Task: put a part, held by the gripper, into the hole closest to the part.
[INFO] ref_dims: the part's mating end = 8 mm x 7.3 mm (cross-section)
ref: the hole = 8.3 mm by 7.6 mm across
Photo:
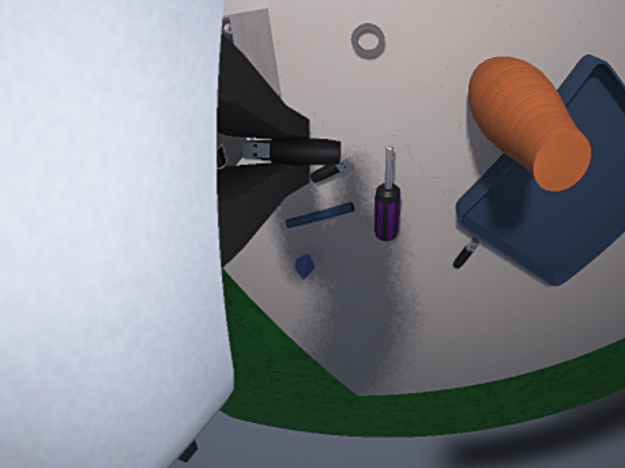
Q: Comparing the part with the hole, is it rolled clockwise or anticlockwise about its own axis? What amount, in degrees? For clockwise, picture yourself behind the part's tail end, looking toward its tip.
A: Unclear from this view: somewhere between 54° clockwise and 22° clockwise. A closer look or another angle would help.

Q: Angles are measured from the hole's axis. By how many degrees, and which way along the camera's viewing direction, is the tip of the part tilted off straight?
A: 6° toward the camera

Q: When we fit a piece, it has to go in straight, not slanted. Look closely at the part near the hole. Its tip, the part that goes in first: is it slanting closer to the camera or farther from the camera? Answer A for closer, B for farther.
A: A

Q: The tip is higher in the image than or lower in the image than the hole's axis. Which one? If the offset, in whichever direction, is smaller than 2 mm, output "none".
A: Higher

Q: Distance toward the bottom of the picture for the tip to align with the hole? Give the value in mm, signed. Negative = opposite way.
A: 3
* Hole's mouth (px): (220, 157)
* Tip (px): (245, 149)
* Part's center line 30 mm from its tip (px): (317, 151)
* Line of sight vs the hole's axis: 57°
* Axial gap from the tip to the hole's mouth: 12 mm
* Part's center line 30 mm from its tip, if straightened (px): (315, 149)
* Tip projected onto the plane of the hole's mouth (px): (221, 149)
